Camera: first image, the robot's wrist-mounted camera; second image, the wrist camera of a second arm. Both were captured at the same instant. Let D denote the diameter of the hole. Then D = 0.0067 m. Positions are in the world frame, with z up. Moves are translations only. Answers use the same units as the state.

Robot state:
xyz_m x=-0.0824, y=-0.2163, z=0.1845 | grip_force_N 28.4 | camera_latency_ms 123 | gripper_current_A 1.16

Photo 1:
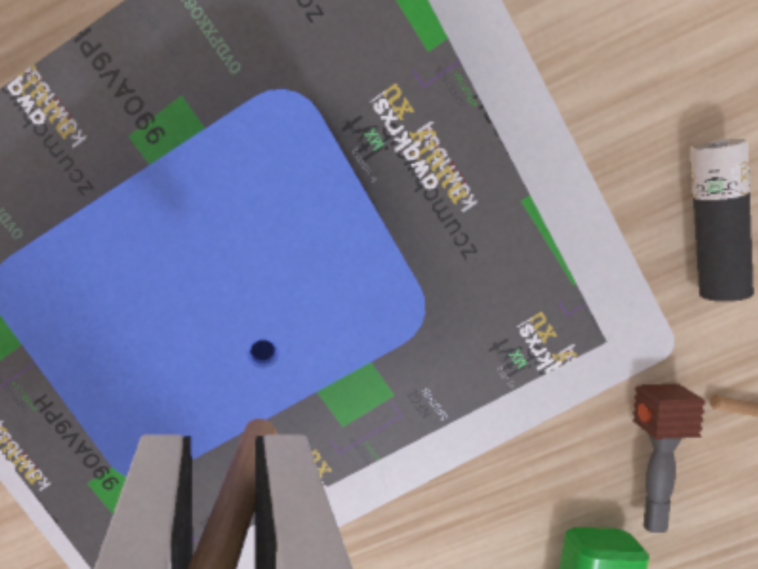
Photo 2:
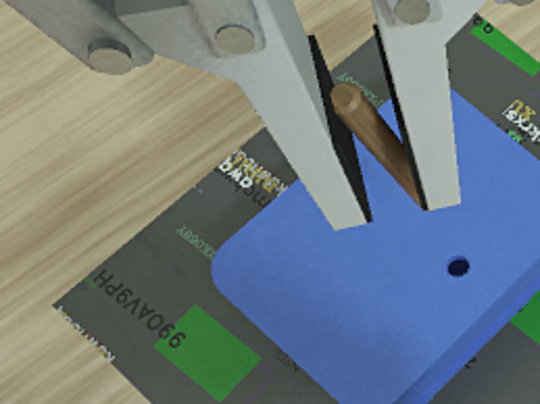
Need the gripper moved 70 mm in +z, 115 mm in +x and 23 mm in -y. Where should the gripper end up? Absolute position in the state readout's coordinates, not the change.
x=0.0326, y=-0.2393, z=0.2545
